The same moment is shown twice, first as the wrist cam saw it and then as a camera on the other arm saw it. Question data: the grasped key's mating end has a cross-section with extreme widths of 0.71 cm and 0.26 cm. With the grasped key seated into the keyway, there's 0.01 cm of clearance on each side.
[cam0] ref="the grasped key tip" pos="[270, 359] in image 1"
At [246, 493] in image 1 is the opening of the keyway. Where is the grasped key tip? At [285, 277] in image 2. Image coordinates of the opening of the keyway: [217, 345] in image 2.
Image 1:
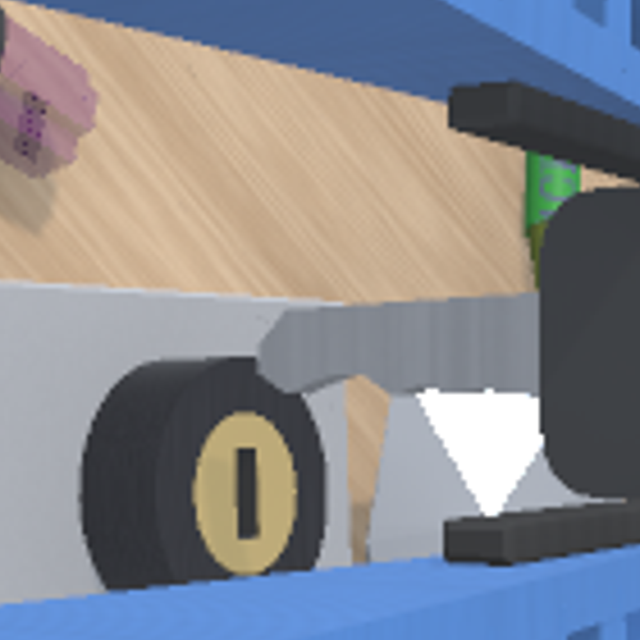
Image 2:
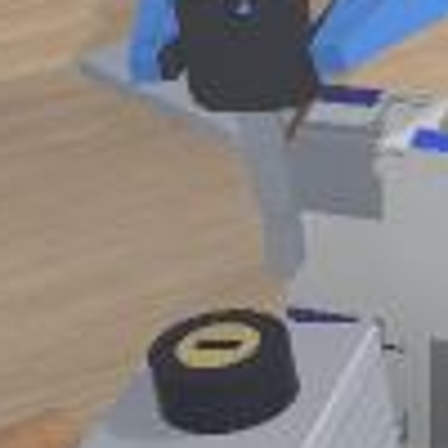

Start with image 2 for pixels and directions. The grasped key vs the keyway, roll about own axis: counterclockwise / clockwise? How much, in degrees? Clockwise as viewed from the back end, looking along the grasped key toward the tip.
Clockwise, 1°

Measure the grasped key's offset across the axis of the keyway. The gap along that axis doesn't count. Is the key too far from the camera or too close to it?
Too far from the camera, by 1.3 mm.

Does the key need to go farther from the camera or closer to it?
Closer to the camera, by 1.3 mm.

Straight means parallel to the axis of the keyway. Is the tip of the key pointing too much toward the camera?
Yes

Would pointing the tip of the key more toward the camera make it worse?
Yes

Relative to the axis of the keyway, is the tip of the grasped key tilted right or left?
Left
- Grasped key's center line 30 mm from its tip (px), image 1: [588, 344]
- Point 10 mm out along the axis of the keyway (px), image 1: [341, 494]
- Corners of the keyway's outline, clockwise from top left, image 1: [234, 448], [256, 447], [259, 537], [237, 540]
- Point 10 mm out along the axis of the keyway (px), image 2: [205, 287]
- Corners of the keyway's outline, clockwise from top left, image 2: [199, 339], [242, 341], [236, 350], [192, 349]
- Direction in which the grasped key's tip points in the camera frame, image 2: [0.18, 0.97, 0.17]
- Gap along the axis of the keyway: 8.3 mm
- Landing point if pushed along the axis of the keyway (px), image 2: [295, 326]
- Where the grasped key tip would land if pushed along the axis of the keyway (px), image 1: [191, 363]

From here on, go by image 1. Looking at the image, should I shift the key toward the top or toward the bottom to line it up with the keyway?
Shift it toward the bottom of the image.

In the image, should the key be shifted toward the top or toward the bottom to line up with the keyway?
Toward the bottom
